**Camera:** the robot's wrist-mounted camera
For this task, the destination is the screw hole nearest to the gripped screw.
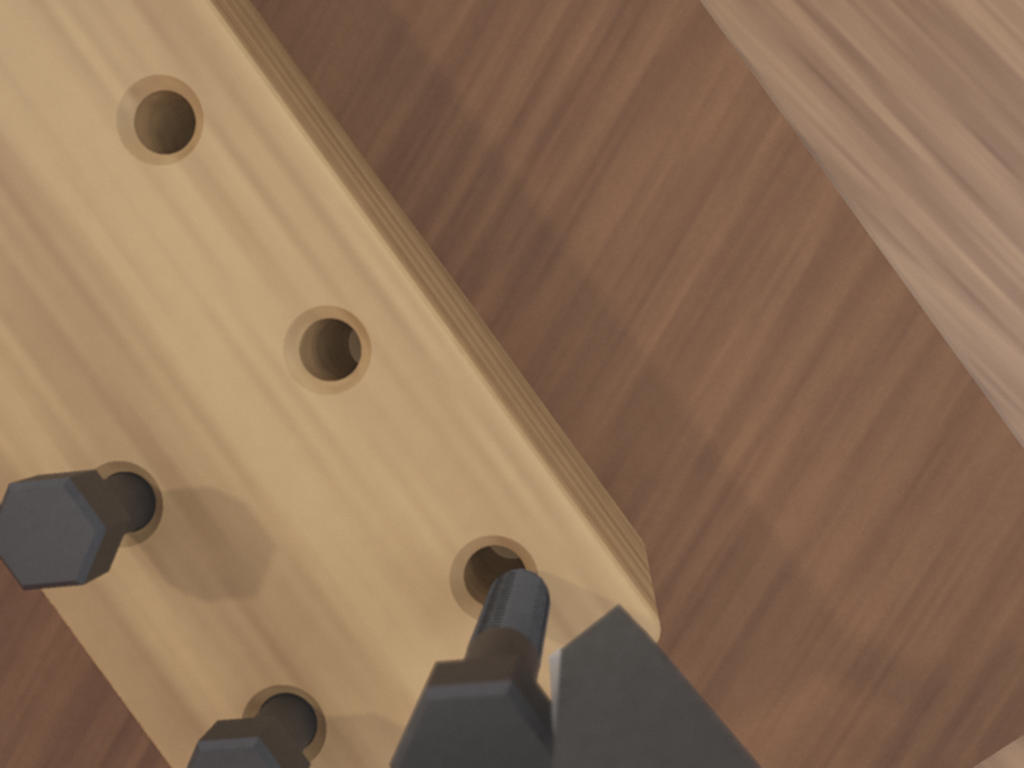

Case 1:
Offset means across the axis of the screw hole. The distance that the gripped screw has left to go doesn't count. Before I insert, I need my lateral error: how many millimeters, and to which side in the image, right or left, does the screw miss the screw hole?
4 mm, right

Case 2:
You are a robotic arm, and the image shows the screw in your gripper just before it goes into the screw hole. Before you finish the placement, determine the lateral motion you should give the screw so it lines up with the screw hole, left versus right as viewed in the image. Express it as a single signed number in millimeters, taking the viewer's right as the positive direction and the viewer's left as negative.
-4 mm

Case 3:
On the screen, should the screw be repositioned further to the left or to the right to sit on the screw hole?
It should be repositioned further to the left.
